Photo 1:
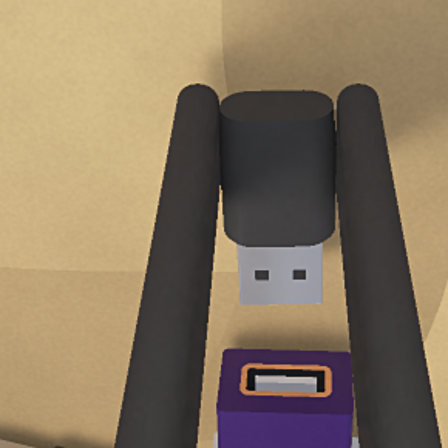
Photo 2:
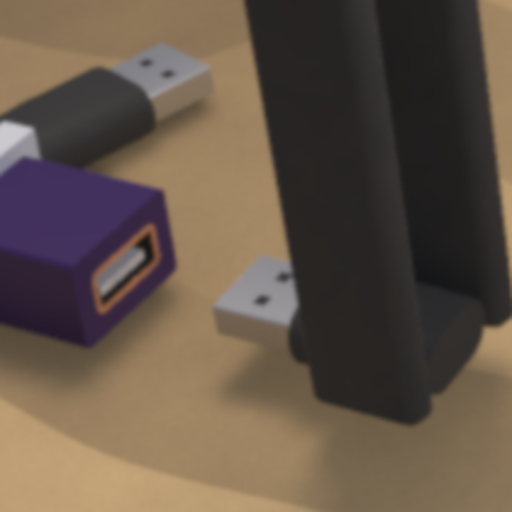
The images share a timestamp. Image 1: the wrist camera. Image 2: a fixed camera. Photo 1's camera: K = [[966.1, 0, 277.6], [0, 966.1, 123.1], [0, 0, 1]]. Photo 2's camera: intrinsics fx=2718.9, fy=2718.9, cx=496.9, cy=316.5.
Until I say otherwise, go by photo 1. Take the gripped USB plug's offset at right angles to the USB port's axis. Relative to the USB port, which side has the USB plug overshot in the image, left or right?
Left
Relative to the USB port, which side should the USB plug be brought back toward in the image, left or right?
Right
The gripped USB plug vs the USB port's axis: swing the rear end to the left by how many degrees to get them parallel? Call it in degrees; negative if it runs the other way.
-1
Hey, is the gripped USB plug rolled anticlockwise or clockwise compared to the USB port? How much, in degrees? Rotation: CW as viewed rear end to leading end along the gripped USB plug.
Anticlockwise, 2°
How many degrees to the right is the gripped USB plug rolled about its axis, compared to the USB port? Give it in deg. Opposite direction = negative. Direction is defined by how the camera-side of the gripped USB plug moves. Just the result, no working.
2
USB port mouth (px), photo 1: [286, 380]
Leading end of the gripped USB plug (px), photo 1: [281, 295]
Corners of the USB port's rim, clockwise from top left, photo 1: [247, 368], [325, 370], [325, 392], [245, 390]
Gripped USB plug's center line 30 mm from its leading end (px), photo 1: [276, 119]
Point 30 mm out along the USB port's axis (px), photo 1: [286, 225]
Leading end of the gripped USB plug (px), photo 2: [238, 293]
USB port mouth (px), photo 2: [126, 268]
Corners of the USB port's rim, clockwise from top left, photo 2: [95, 277], [150, 229], [155, 259], [101, 308]
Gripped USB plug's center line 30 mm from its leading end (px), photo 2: [442, 343]
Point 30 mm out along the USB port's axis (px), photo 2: [319, 318]
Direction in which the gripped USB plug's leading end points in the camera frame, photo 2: [-0.88, -0.21, 0.42]
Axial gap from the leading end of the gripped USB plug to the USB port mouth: 0.0172 m
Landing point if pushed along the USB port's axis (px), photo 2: [129, 265]
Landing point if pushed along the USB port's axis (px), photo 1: [281, 380]
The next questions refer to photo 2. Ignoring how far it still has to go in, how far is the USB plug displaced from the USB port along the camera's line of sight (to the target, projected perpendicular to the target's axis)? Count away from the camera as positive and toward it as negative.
+0.6 mm
